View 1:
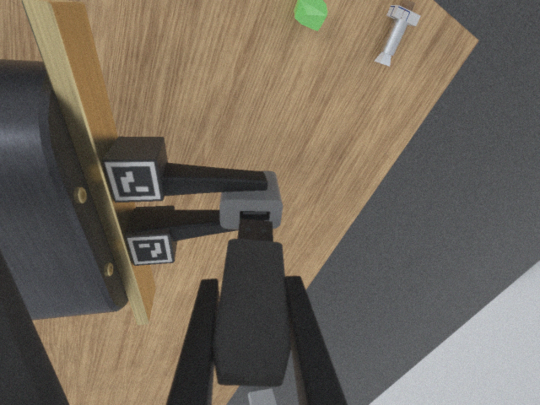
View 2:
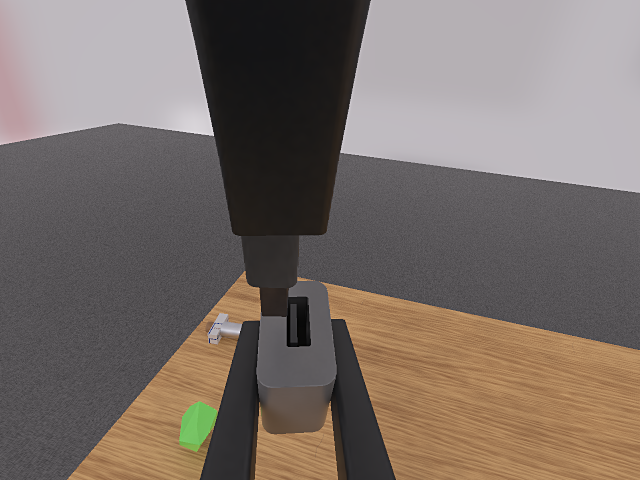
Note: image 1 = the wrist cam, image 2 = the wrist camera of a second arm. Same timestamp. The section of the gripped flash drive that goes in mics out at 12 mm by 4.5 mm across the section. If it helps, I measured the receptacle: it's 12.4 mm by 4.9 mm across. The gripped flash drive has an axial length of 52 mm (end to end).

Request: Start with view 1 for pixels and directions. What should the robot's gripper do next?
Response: Tilt the gripped flash drive's tail end 4 deg right, pivoting on its tip. Turn it 3 deg counterclockwise, as seen from its tail end. Move the gripped flash drive 4.4 mm away from the camera. Then push it straight in.

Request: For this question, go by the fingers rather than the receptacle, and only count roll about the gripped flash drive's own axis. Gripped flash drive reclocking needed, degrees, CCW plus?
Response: +4°

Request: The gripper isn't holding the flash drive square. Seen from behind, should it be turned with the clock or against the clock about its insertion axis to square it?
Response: It should be turned against the clock.
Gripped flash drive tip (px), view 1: x=255, y=224
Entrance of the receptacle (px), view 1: x=254, y=215
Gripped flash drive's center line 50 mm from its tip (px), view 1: x=251, y=371
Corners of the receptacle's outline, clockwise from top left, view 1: x=239, y=211, x=270, y=211, x=269, y=220, x=239, y=220
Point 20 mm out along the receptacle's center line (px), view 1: x=257, y=251
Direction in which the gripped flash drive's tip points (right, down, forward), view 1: [-0.02, -0.58, 0.82]
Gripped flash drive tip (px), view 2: x=276, y=289
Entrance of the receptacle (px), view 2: x=298, y=320
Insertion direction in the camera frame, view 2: [-0.08, 0.75, 0.66]
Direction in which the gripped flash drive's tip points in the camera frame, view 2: [-0.08, 0.70, 0.71]
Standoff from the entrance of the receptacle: 10.6 mm
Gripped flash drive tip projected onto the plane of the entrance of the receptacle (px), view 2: x=277, y=321
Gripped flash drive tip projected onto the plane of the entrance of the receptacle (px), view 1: x=254, y=207
